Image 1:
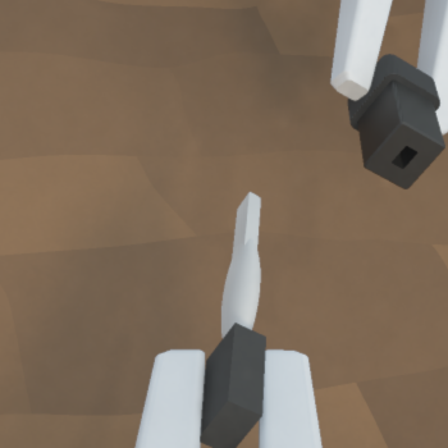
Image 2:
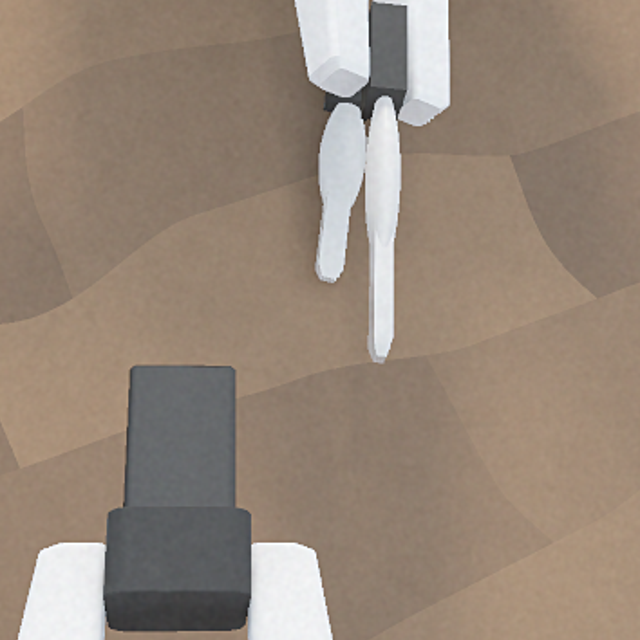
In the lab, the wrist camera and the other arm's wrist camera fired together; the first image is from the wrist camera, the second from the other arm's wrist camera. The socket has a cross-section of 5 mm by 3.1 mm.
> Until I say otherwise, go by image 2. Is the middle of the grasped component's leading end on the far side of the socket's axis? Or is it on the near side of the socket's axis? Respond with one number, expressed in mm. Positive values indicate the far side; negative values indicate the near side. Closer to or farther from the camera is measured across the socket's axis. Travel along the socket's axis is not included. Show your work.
Image 2: tip at (380, 359), socket at (182, 388)
Image 1: tip at (249, 197), socket at (404, 157)
Let g be the gap along the axis, d the offset away from image 2's camera, and s the offset to the right in image 2
s ≈ 23.1 mm
In image 2 it looks 3.8 mm out along the axis: 0.92 g - 0.39 d + 0.03 s = 3.8
In image 1 it looks -29.1 mm across the axis (right is positive): -0.79 d - 0.61 s = -29.1
Solving: g = 11.4 mm, d = 19.0 mm
Answer: 19.0
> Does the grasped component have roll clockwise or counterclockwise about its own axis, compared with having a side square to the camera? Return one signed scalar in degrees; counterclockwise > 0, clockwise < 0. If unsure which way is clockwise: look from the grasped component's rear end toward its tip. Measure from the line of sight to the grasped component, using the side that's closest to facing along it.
10
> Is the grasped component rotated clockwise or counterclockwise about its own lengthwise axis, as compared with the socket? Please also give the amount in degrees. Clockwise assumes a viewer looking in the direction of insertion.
2 degrees counterclockwise
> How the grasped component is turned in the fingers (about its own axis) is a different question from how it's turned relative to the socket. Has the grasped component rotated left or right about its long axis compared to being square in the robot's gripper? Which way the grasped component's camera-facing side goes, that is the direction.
Left
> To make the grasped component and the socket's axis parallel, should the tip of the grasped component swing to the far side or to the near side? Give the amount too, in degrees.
2 degrees to the near side
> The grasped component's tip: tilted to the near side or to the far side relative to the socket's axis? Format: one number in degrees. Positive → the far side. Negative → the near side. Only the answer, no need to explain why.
2
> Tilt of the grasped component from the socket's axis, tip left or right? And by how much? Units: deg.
4 degrees left
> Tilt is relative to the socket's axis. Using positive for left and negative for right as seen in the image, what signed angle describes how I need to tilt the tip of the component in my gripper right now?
-4°
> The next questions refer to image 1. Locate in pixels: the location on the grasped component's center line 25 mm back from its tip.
(241, 287)
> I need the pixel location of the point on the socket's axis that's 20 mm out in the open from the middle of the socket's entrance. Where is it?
(418, 224)
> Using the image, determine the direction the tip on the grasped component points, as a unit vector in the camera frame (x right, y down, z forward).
[-0.03, -0.45, 0.89]
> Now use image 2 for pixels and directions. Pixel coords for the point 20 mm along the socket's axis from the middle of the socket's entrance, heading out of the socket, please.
(186, 229)
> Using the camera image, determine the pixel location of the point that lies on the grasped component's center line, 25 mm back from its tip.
(382, 187)
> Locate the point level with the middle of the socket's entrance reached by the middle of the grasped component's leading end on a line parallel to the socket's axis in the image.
(385, 444)
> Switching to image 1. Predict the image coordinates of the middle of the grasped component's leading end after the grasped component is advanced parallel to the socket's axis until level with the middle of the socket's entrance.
(250, 160)
